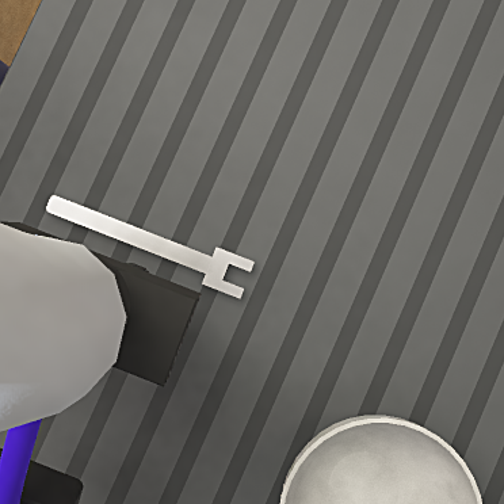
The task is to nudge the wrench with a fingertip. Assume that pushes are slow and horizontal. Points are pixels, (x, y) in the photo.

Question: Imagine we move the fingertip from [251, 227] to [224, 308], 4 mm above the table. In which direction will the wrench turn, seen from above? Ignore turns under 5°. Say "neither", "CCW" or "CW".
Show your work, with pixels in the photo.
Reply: In the photo, it goes mostly down.
The center of mass is at [157, 244].
The push's line passes right of the center of mass.
Pushing down, right of the center of mass, turns it clockwise.
Answer: CW
